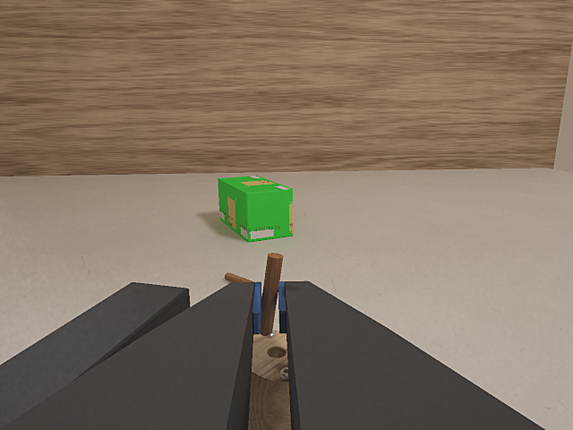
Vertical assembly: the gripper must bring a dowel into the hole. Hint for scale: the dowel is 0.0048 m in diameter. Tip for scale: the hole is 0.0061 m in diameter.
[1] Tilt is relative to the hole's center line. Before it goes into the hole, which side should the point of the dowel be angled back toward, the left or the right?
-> It should be angled back toward the right.
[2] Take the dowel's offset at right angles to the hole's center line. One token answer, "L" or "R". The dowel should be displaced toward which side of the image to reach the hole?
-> R
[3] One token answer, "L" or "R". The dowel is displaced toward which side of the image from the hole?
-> L
